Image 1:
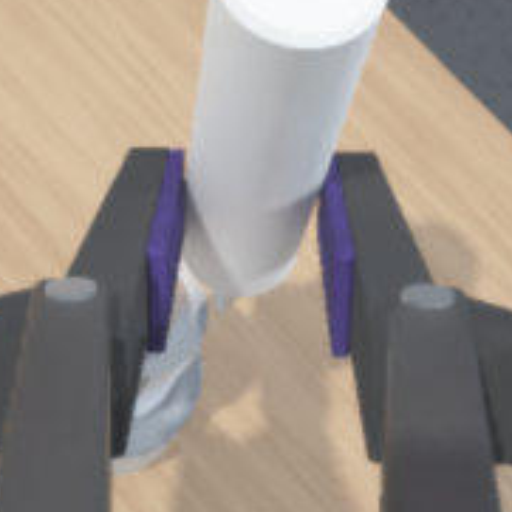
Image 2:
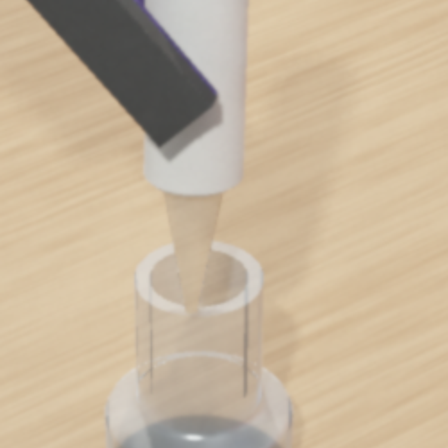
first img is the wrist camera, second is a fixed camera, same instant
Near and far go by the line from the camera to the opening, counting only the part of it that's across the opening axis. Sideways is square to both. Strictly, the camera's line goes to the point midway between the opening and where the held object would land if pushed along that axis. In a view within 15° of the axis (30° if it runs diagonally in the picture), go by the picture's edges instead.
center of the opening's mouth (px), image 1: (136, 307)
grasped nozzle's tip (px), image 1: (223, 305)
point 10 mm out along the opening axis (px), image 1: (147, 285)
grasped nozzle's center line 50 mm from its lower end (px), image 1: (255, 168)
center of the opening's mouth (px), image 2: (199, 277)
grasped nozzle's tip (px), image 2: (191, 310)
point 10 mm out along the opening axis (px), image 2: (198, 232)
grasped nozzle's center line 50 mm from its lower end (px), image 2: (196, 46)
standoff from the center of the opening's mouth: 2.7 mm
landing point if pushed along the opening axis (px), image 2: (191, 322)
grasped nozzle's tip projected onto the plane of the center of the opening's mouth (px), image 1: (219, 311)
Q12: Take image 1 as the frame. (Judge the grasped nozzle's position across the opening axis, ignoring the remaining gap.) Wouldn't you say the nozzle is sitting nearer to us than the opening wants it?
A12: No
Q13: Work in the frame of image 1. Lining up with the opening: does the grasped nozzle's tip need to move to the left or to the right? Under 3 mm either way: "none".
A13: left
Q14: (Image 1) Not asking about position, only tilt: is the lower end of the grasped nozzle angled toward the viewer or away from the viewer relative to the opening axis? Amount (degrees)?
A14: away, 4°
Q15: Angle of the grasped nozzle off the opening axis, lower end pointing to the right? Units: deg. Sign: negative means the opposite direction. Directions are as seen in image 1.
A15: 8
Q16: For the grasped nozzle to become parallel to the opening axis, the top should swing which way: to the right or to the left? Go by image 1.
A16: right
